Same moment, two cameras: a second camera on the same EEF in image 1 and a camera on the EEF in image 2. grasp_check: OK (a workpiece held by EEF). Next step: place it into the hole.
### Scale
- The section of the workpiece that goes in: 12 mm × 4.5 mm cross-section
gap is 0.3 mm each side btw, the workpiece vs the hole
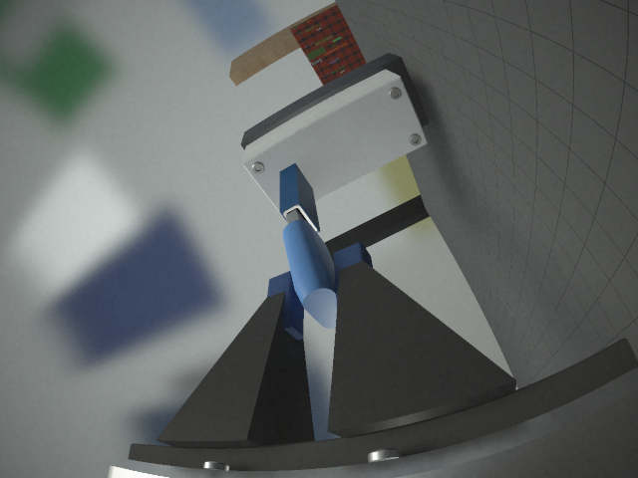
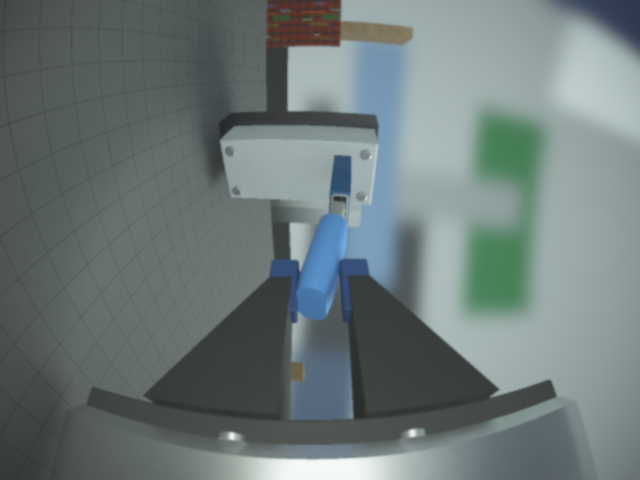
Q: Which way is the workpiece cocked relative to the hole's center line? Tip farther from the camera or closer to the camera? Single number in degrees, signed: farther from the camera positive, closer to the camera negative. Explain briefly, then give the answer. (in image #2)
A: If it were straight, the workpiece would be seen about 37° from end-on
It's seen about 38° from end-on
Its tail end leans 38 - 37 = 1° farther from the camera, so its tip points closer to the camera
Final answer: -1
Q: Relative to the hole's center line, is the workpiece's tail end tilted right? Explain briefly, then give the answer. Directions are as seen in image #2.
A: Tip at (339, 213)
30 mm back along its center line: (322, 269)
If it were straight, that would be at (334, 270)
The difference has a component of 12.5 px left
At about 3.14 px/mm, that's 12.5 / 3.14 = 4.0 mm
Its tail end leans asin(4.0 / 30) = 8° that way, so its tip points right
Final answer: no
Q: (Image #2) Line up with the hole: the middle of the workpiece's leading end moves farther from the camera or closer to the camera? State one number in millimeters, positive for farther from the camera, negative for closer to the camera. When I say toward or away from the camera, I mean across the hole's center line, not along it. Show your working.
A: Image #2: tip at (339, 213), hole at (339, 209)
Image #1: tip at (299, 223), hole at (300, 222)
Let g be the gap along the axis, d the offset away from image #2's camera, and s the offset to the right in image #2
s ≈ 0.0 mm
In image #2 it looks 1.8 mm out along the axis: 0.58 g + 0.81 d = 1.8
In image #1 it looks 0.4 mm out along the axis: 0.57 g - 0.74 d + 0.35 s = 0.4
Solving: g = 1.9 mm, d = 0.9 mm
Final answer: -0.9
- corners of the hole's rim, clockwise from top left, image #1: (285, 213), (297, 207), (314, 230), (303, 236)
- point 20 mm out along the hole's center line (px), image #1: (304, 258)
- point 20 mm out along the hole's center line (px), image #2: (336, 243)
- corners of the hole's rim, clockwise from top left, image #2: (333, 195), (346, 196), (344, 222), (332, 221)
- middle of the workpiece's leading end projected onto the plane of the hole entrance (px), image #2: (339, 211)
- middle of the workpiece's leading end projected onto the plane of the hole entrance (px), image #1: (299, 220)
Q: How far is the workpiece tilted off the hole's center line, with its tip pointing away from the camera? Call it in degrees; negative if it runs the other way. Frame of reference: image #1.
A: 4
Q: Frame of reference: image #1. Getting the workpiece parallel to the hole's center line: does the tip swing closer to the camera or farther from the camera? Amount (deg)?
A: closer, 4 degrees
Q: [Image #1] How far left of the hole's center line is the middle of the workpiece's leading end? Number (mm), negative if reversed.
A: 0.4
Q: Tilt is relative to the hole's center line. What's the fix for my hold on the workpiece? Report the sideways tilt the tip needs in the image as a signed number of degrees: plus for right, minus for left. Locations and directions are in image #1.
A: 6°
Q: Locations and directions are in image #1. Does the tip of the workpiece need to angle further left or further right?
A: Further right
